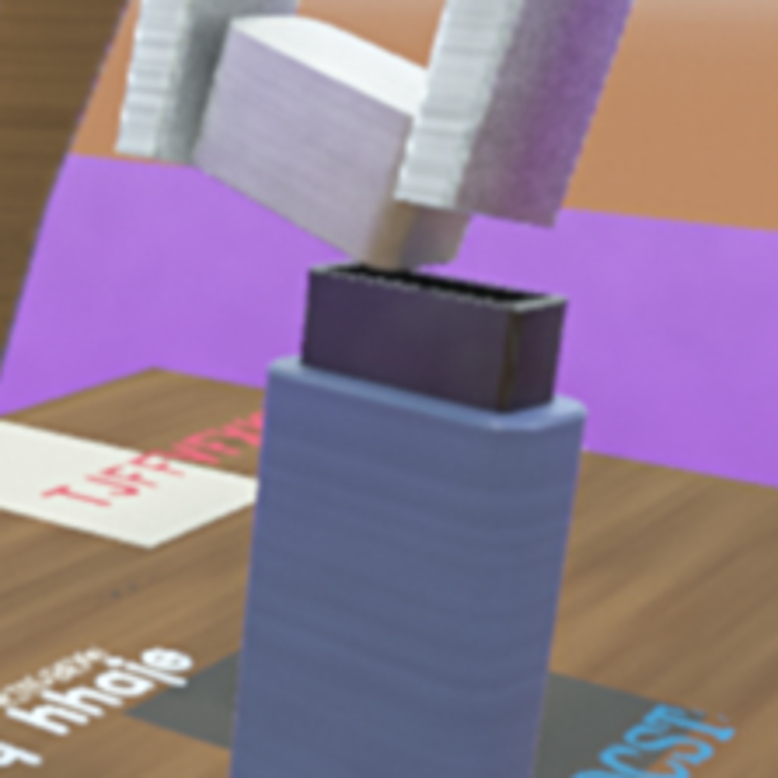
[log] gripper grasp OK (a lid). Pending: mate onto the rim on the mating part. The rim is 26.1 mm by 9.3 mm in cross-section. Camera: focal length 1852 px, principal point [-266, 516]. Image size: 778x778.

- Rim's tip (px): [433, 282]
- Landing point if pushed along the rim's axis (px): [313, 261]
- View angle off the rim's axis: 80 degrees
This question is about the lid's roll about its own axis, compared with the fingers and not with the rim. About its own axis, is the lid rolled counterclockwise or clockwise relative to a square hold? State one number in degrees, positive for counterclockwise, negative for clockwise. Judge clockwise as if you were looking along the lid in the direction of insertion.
0
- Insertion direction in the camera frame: [0.00, 0.95, 0.32]
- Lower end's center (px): [318, 208]
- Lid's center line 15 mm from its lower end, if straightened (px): [332, 67]
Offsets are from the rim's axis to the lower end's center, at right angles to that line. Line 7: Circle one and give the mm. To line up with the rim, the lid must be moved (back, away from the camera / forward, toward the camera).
Forward, toward the camera, 8.2 mm
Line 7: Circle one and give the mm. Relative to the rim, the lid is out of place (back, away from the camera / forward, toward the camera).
Back, away from the camera, 8.2 mm
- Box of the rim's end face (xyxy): [302, 258, 574, 309]
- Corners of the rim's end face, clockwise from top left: [302, 267], [358, 258], [574, 298], [518, 309]
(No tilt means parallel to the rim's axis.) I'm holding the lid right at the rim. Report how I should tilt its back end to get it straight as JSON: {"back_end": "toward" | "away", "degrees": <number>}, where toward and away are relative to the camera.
{"back_end": "away", "degrees": 10}
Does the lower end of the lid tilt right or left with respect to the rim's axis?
Left
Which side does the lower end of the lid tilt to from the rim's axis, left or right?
Left
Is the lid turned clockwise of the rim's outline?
Yes.
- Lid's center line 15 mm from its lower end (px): [362, 75]
